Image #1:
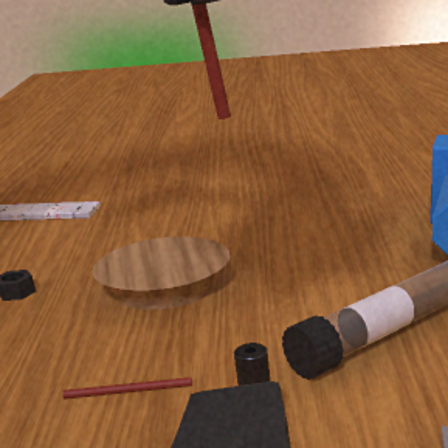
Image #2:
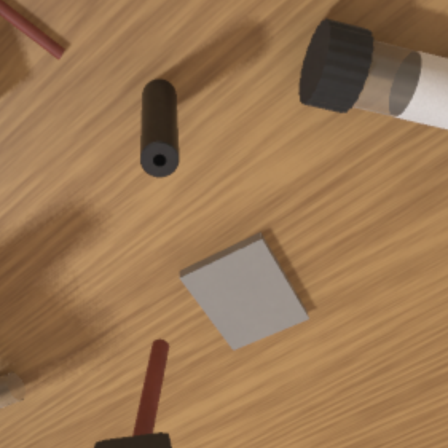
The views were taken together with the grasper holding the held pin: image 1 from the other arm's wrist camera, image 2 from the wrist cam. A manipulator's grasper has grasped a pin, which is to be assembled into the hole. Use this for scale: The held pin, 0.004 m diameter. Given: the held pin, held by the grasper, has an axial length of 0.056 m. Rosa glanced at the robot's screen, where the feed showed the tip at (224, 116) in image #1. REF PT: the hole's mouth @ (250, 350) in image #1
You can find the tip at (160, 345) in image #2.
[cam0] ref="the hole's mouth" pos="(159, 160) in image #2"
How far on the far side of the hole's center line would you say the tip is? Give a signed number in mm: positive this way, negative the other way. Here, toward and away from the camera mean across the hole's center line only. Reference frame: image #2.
0.1
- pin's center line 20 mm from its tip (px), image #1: (208, 46)
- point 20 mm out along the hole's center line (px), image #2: (159, 197)
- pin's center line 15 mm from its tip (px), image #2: (151, 393)
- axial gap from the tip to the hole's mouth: 80.4 mm
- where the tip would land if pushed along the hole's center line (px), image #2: (159, 160)
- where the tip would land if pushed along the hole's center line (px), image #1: (250, 350)
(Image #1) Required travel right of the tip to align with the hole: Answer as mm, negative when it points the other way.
-0.1
